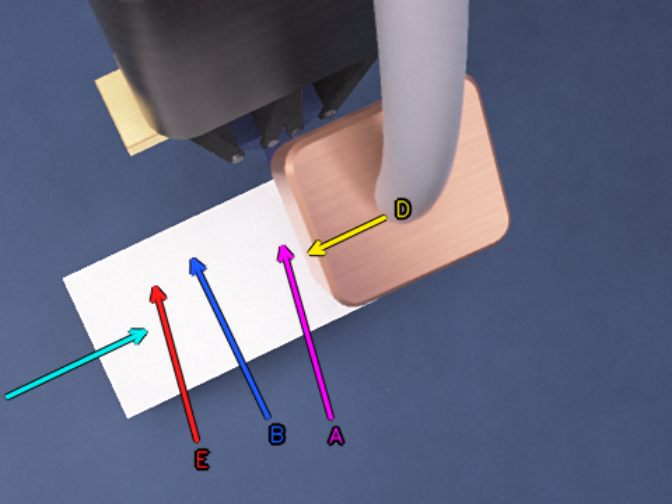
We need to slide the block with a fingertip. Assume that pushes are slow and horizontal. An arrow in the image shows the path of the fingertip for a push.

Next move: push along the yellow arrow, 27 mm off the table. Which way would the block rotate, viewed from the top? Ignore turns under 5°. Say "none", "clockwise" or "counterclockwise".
none
